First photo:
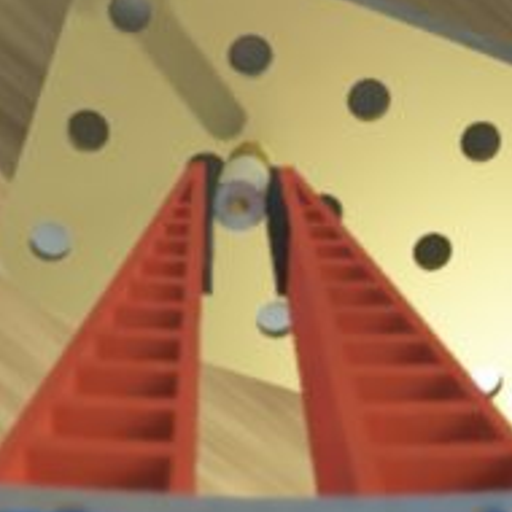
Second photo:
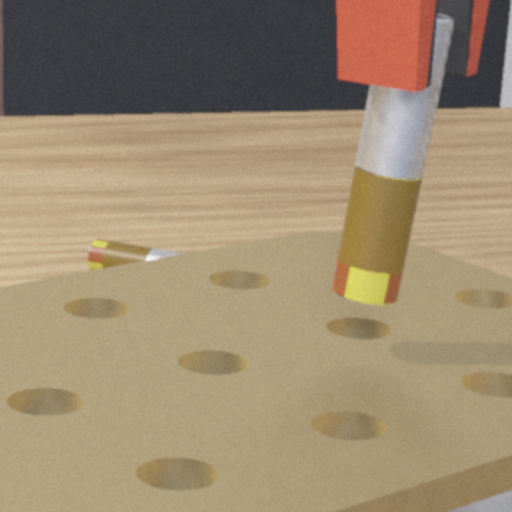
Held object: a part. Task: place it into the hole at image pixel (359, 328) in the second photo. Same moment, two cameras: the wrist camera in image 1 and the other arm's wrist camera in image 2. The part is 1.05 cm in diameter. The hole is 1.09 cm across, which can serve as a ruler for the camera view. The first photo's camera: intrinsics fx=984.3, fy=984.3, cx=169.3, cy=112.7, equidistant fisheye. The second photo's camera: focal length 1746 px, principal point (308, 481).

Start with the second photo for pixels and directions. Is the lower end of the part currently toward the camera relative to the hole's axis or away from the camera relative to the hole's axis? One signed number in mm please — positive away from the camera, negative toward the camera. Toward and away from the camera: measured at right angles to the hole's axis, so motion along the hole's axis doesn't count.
-11.7
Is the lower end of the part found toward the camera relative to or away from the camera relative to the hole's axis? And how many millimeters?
Toward, 11.7 mm
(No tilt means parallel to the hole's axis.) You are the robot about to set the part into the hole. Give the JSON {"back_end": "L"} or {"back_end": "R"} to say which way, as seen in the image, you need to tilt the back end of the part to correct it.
{"back_end": "L"}
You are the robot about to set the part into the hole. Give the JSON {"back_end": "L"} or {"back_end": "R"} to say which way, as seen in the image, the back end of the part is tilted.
{"back_end": "R"}
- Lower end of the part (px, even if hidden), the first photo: (249, 162)
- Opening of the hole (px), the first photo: (205, 173)
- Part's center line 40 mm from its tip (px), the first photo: (240, 201)
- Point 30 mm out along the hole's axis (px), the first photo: (205, 212)
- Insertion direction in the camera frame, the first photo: [0.04, -0.22, 0.97]
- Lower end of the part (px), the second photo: (364, 295)
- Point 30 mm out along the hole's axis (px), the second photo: (372, 148)
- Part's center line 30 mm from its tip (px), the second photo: (401, 106)
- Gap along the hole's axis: 9.3 mm
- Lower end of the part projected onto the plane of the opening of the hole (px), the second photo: (359, 351)
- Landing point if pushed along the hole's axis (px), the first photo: (248, 152)
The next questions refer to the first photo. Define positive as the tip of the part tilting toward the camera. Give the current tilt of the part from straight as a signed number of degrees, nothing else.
-5
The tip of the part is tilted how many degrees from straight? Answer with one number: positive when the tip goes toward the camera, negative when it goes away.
-5°
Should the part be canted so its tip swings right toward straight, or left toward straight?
Left
